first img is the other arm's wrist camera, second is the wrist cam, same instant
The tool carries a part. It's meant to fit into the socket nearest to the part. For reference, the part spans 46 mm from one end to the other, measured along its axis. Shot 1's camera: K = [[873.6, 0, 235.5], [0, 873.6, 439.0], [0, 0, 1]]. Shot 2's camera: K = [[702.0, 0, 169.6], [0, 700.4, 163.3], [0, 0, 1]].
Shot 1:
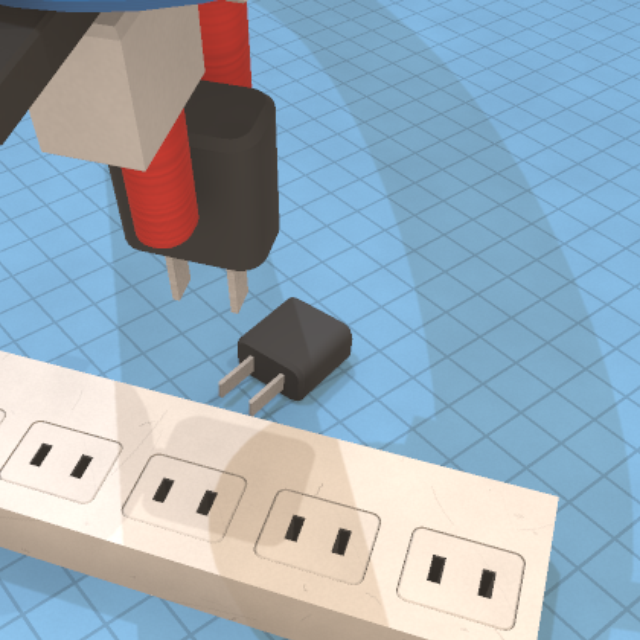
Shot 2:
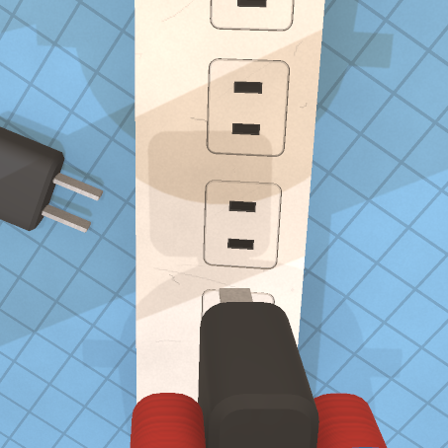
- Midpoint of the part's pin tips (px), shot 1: (210, 296)
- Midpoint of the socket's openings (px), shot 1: (185, 496)
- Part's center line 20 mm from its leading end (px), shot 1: (200, 223)
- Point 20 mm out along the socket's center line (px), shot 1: (180, 449)
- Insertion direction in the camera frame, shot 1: [0.01, 0.65, 0.76]
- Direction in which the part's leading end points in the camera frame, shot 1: [0.07, 0.55, 0.83]
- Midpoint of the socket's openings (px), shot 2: (241, 225)
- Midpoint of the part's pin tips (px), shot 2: (233, 317)
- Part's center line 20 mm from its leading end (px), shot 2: (243, 375)
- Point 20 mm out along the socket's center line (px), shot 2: (239, 252)
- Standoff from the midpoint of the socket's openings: 0.073 m
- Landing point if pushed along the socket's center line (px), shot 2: (242, 195)
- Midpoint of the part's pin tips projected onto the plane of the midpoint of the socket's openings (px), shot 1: (219, 506)
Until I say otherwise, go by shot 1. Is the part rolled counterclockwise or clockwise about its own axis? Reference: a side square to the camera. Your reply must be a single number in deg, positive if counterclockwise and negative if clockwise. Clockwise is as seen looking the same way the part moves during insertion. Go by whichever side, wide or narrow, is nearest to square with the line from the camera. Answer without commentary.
-26
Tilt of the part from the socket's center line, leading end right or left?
Right
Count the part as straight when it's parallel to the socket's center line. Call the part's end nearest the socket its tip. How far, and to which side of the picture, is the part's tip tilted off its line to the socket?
4° to the right
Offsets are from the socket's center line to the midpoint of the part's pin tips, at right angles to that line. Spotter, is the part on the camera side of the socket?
Yes
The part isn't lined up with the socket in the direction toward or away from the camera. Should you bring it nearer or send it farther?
Farther
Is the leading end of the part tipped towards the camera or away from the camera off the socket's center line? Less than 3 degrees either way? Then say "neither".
Away
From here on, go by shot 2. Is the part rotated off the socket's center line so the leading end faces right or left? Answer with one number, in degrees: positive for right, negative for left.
-8
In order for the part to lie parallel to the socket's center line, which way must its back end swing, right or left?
Left
